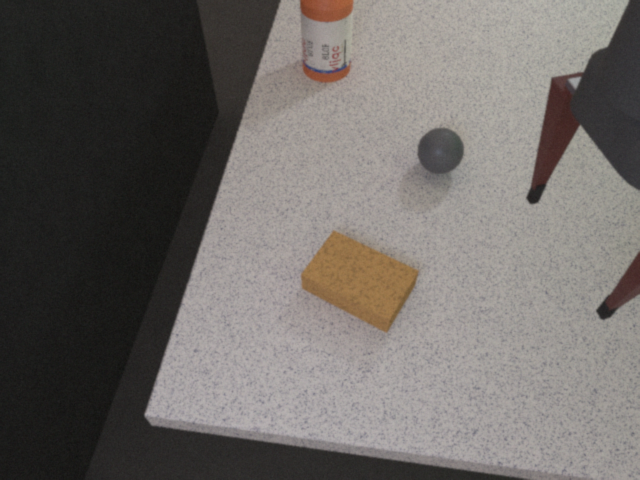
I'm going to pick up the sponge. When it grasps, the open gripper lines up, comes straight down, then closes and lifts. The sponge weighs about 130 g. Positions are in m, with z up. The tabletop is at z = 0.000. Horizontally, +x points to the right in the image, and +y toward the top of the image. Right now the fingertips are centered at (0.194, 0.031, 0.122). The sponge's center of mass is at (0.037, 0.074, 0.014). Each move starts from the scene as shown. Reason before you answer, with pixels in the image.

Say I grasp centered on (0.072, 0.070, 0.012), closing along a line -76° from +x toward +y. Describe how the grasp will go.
Open fingertips: (378, 243) and (412, 330)
Their height above the table: 0.012 m
Way in: clear.
The fingers overlap it by 0.015 m from their tips.
They meet a corner or a slope.
That's too steep for friction to hold.
Answer: It slips out as the fingers close.

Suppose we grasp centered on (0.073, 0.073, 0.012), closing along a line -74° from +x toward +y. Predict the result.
Open fingertips: (377, 241) and (415, 327)
Their height above the table: 0.012 m
Way in: clear.
The fingers overlap it by 0.015 m from their tips.
They meet a corner or a slope.
That's too steep for friction to hold.
Answer: It slips out as the fingers close.

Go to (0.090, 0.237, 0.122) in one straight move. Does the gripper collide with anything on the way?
Path of the gripper's tip: (564, 253) to (410, 87)
Height above the table: 0.122 m to 0.122 m
Nothing is in the way.
Answer: No.
